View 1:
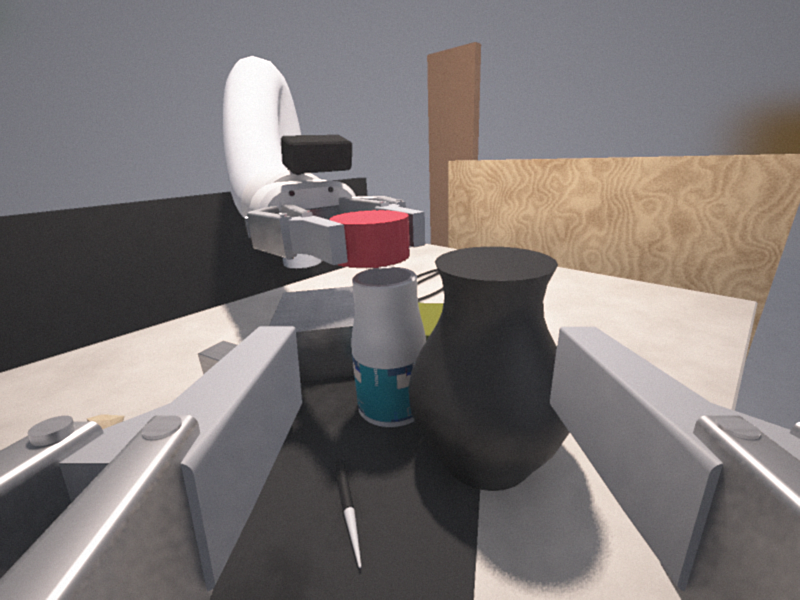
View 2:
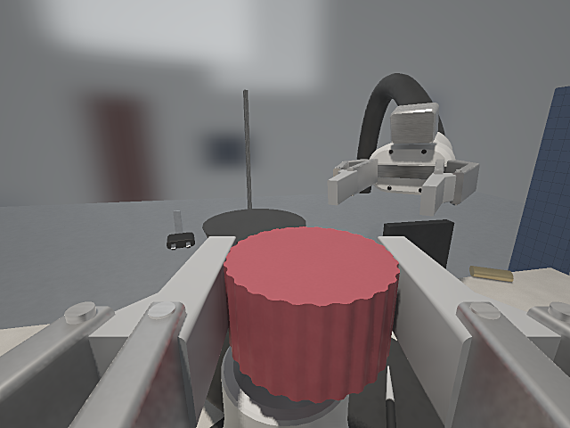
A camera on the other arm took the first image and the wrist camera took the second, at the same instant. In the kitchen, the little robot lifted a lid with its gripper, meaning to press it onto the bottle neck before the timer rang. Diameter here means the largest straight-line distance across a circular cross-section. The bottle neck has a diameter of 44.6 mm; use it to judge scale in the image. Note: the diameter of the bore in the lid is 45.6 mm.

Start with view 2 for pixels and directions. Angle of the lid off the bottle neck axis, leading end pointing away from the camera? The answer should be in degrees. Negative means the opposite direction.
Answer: 0
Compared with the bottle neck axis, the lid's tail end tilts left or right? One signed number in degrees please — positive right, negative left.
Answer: 0
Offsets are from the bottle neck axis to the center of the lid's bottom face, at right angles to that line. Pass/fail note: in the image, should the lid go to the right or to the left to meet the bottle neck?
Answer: To the left
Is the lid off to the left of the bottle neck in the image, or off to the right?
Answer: It's off to the right.
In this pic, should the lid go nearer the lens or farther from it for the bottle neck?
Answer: Farther
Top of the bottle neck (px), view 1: [384, 275]
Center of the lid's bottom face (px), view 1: [372, 257]
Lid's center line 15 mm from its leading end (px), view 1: [370, 235]
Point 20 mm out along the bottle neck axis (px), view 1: [382, 247]
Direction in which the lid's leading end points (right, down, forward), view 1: [0.04, 0.93, 0.36]
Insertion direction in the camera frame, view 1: [0.05, 0.93, 0.37]
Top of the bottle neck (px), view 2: [286, 358]
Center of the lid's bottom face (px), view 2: [307, 329]
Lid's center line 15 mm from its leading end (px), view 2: [308, 289]
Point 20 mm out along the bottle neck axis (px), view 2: [286, 309]
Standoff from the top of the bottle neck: 1.40 cm
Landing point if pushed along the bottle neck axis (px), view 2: [306, 364]
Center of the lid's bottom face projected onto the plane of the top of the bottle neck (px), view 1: [373, 277]
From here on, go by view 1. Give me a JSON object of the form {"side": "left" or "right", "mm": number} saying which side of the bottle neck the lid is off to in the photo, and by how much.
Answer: {"side": "left", "mm": 7.3}
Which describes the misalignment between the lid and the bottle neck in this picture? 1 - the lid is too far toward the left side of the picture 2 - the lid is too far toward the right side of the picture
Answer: 1
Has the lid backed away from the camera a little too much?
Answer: No
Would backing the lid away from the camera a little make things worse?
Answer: No
